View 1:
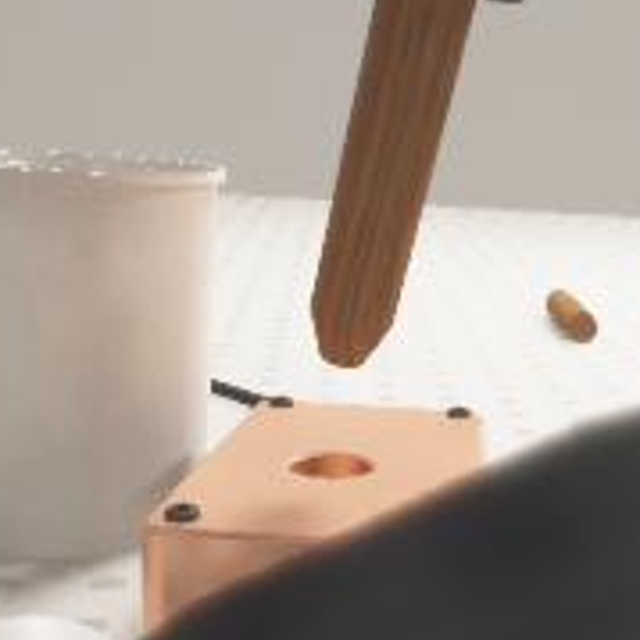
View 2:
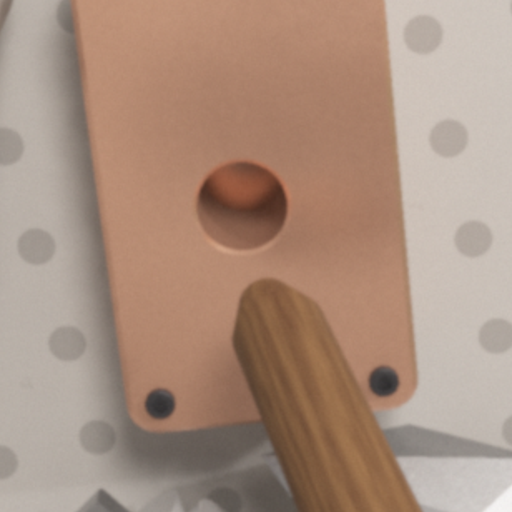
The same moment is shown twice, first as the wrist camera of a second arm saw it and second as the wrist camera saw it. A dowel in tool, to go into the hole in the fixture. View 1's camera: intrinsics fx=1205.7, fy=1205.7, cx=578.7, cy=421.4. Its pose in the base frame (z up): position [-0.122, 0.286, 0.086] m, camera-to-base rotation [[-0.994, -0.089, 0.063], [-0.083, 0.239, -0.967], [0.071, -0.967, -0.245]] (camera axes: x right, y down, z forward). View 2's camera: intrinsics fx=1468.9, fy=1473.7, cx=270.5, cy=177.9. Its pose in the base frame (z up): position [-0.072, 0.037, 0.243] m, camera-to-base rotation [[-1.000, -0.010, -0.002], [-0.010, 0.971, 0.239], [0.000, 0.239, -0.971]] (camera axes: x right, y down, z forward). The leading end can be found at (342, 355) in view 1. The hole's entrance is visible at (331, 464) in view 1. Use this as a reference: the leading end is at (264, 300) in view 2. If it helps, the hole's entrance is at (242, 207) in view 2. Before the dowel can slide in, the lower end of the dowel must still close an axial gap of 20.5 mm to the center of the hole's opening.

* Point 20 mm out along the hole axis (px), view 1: (333, 348)
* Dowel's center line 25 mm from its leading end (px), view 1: (375, 213)
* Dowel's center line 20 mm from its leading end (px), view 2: (303, 386)
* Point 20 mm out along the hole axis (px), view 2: (239, 244)
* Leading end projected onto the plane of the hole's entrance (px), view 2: (265, 257)
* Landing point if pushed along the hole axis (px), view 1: (339, 480)
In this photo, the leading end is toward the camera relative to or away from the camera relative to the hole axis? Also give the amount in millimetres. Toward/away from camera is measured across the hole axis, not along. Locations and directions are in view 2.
7.7 mm away
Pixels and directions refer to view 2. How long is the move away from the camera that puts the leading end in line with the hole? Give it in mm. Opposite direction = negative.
-7.7
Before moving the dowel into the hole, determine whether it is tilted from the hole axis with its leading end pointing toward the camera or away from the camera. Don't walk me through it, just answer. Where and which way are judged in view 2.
Toward
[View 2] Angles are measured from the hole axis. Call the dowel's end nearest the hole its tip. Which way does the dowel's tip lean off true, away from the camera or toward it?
Toward
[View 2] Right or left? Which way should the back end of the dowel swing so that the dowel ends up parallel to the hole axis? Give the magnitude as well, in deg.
15.3° left
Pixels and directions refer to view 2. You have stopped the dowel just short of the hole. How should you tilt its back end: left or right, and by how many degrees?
Left, 15.3°
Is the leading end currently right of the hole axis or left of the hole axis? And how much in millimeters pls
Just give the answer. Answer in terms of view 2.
3.9 mm right
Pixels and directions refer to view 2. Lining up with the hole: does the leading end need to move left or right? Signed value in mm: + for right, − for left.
-3.9
